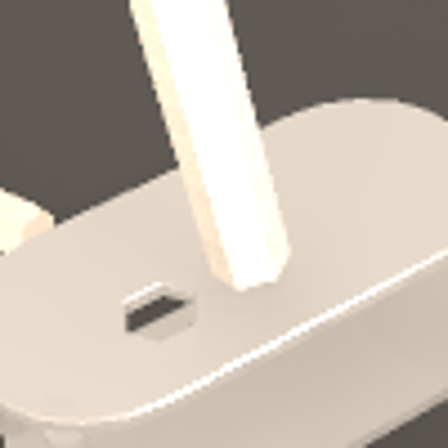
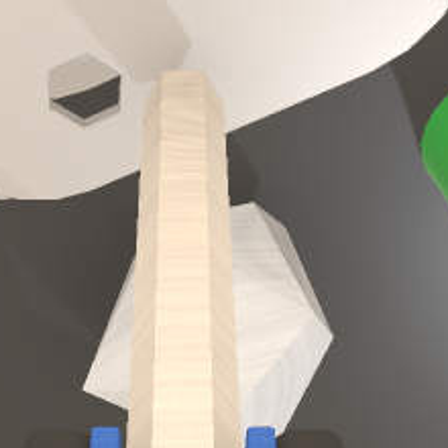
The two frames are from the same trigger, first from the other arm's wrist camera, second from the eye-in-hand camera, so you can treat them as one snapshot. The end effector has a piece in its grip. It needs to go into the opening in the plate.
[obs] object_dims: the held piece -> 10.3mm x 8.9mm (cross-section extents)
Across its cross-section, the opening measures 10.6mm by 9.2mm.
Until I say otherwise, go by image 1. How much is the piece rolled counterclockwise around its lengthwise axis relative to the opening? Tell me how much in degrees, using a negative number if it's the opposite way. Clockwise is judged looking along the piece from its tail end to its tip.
-22
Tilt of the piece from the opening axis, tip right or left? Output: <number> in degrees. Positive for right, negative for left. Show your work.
Tip at (252, 267)
30 mm back along its center line: (197, 74)
If it were straight, that would be at (219, 78)
The difference has a component of 19.8 px left
At about 8.68 px/mm, that's 19.8 / 8.68 = 2.3 mm
Its tail end leans asin(2.3 / 30) = 4° that way, so its tip points right
=> 4
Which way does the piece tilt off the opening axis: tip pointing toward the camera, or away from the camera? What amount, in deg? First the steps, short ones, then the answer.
Tip at (252, 267)
30 mm back along its center line: (197, 74)
If it were straight, that would be at (219, 78)
The difference has a component of 9.0 px away from the camera
At about 5.12 px/mm, that's 9.0 / 5.12 = 1.8 mm
Its tail end leans asin(1.8 / 30) = 3° that way, so its tip points toward the camera
=> 3 degrees toward
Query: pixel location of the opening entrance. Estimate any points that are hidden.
(160, 311)
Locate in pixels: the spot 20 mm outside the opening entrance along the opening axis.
(132, 194)
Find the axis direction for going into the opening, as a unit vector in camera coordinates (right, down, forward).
[0.06, 0.71, 0.70]
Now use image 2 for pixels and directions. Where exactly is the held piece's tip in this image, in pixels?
(183, 101)
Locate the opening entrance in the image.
(85, 92)
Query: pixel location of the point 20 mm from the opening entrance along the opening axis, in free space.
(87, 190)
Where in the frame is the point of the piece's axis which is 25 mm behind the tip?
(183, 221)
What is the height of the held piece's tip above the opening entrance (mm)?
4.0
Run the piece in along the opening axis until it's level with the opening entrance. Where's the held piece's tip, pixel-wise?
(181, 83)
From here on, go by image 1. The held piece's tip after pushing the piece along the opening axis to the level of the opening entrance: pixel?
(256, 289)
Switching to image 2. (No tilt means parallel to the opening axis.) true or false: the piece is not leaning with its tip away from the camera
false
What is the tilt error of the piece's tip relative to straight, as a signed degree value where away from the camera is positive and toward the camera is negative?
+3°
